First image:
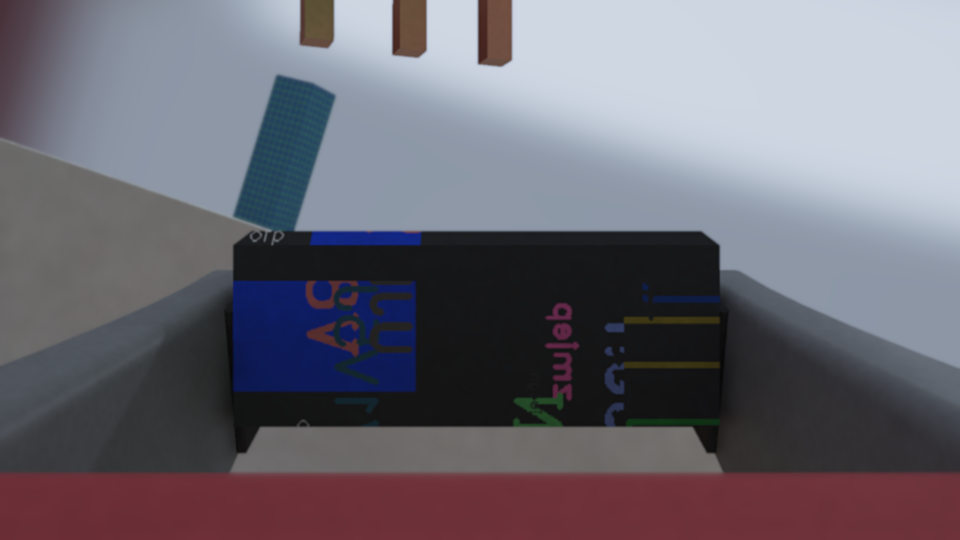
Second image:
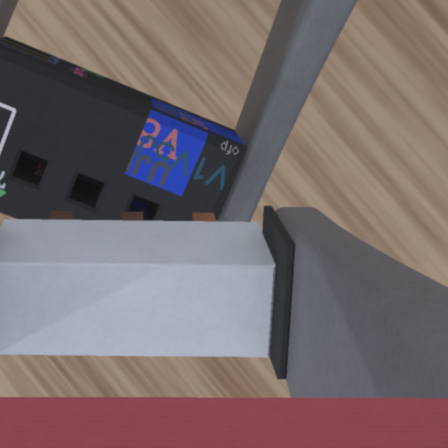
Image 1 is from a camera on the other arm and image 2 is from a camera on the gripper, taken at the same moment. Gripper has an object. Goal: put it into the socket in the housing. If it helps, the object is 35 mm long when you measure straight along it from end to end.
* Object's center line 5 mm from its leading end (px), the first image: (409, 15)
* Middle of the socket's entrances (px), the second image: (86, 191)

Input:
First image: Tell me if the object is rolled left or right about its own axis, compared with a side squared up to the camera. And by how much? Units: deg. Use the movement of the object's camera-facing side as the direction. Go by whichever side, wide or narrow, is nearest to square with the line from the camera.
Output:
Right, 17°

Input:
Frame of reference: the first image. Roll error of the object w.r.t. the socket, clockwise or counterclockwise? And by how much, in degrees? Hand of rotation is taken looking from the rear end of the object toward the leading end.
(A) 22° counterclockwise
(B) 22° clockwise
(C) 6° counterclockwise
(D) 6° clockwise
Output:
A
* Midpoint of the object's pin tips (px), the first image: (409, 53)
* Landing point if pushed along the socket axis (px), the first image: (409, 234)
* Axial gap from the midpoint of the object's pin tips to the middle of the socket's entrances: 24 mm

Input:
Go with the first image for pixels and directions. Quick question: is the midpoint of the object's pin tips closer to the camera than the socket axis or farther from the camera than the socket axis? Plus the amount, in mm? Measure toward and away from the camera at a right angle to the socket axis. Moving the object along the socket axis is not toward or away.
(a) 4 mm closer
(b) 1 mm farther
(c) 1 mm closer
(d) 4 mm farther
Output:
a

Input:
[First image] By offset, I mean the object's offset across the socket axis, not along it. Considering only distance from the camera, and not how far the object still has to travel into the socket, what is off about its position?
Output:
It is too close to the camera
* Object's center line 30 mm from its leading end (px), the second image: (129, 294)

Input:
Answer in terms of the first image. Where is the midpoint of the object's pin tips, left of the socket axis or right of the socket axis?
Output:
Left
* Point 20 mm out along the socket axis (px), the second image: (80, 221)
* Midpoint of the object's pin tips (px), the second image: (132, 221)
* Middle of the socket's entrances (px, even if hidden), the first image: (472, 235)
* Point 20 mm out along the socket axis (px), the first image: (472, 87)
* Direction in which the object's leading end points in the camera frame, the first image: [0.00, 1.00, -0.03]

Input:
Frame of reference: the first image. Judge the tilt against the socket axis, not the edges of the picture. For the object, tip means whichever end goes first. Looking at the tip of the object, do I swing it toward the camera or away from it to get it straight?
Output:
Away

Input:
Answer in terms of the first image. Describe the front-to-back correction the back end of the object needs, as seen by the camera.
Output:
Leaning toward the camera
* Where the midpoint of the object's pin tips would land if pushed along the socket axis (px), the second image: (132, 186)

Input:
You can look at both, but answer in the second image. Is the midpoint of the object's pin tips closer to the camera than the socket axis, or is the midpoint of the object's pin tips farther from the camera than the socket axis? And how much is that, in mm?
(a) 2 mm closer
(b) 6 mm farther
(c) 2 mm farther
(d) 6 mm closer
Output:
a

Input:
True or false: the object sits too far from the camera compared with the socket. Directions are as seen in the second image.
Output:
False
